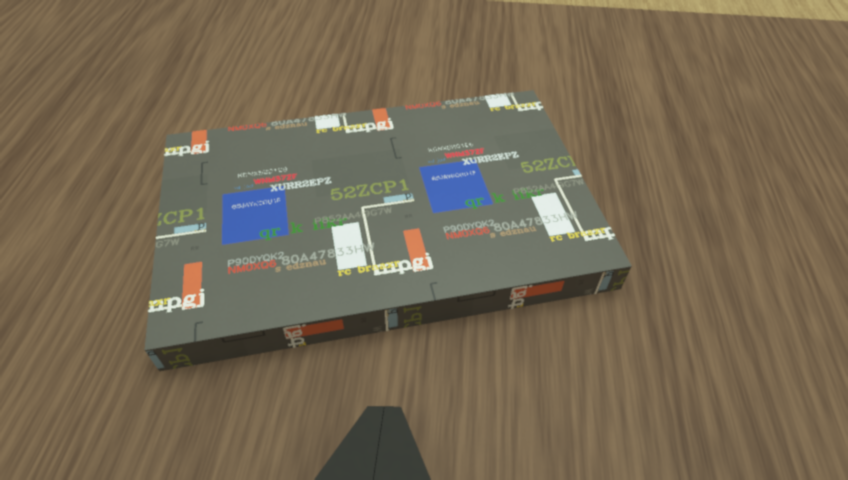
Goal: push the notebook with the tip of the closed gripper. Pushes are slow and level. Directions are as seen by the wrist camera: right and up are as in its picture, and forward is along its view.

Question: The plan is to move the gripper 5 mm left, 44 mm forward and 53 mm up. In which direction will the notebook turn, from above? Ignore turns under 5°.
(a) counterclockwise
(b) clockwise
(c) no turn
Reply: c
